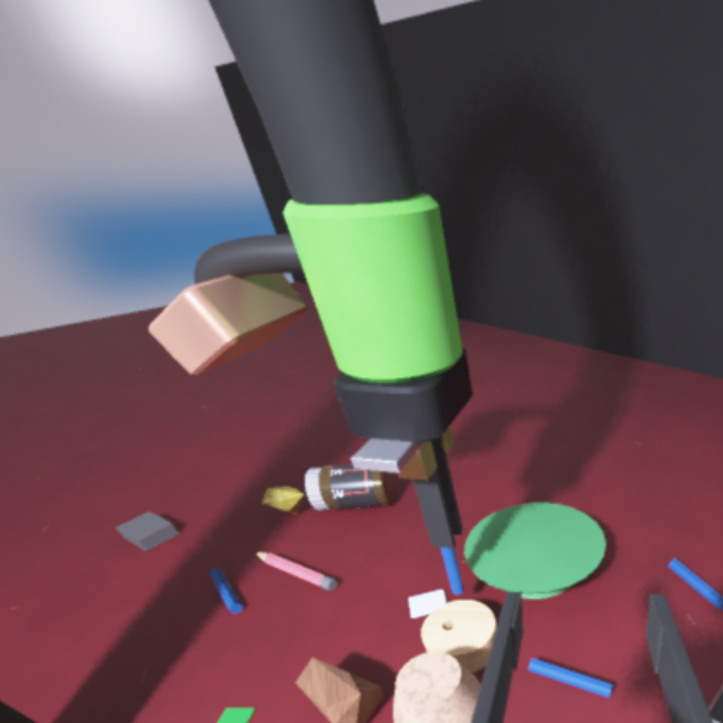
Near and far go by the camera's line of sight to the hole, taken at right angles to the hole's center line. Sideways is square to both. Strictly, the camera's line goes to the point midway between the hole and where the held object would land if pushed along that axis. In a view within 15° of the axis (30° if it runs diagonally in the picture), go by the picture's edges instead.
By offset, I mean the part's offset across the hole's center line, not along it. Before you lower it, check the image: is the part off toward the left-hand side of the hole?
No
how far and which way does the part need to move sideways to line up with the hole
13.4 mm left
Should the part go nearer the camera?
Yes
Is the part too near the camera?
No
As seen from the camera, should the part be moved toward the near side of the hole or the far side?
near
